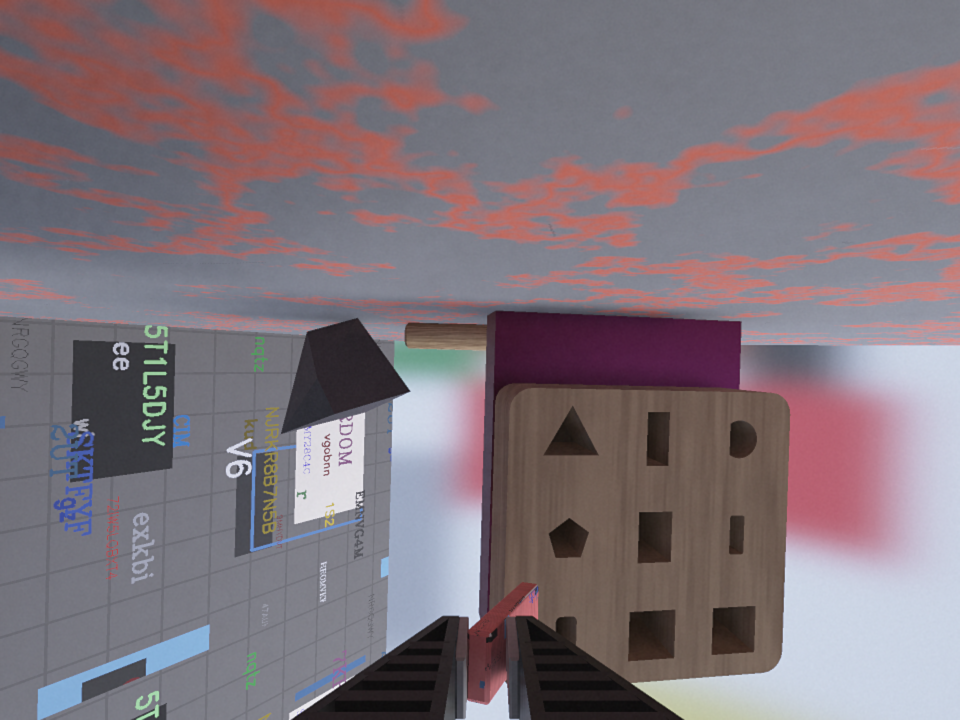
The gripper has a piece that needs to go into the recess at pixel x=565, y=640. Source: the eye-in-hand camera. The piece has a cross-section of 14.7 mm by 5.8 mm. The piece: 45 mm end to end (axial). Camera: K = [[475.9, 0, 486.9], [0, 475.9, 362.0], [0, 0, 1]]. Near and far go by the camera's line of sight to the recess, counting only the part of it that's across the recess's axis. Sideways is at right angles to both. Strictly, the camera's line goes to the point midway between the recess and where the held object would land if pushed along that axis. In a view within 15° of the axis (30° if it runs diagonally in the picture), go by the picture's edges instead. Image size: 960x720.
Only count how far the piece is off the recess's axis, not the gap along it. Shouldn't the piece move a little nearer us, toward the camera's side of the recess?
No

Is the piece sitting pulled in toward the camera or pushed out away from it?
Pulled in toward the camera, 25 mm.

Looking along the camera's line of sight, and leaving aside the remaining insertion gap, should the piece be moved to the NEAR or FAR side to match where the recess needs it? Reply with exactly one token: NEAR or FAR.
FAR

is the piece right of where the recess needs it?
no

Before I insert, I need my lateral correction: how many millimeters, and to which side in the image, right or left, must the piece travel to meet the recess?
6 mm, right

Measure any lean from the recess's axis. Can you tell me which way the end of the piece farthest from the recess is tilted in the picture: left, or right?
Left

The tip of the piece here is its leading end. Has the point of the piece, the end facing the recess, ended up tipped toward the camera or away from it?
Away from it
